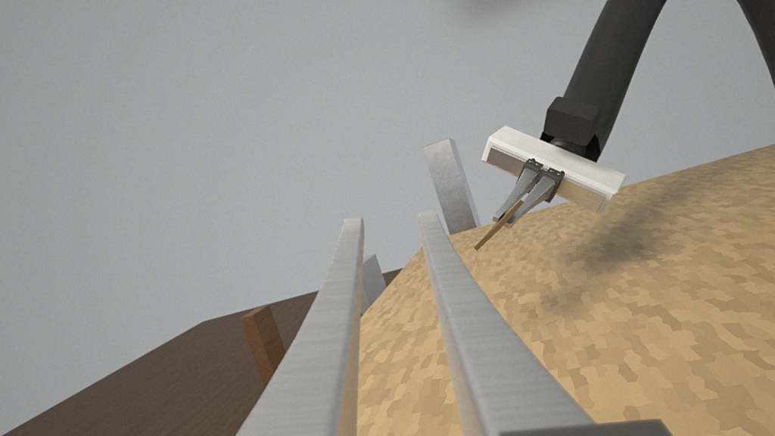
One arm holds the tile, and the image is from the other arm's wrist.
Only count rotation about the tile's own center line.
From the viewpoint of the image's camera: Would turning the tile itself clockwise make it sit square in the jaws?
No
